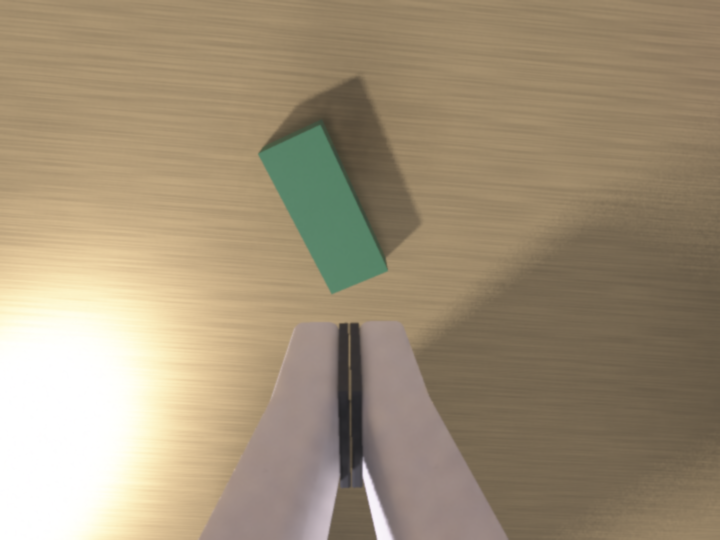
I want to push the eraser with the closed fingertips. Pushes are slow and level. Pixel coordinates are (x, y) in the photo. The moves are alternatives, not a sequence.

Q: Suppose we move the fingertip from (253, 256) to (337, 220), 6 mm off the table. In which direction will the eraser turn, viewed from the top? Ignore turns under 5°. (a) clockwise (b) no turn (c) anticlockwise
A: c

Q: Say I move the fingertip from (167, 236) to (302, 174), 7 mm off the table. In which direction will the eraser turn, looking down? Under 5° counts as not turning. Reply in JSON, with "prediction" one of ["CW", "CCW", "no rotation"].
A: {"prediction": "CW"}

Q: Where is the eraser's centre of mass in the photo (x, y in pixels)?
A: (326, 210)

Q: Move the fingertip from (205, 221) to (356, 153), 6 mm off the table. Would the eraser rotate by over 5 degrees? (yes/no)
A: yes

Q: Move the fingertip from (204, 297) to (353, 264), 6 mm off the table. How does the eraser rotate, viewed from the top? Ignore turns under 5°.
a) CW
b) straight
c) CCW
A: c

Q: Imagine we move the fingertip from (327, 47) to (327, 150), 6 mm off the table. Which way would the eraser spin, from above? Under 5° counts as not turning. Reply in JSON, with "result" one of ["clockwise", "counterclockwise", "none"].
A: {"result": "none"}
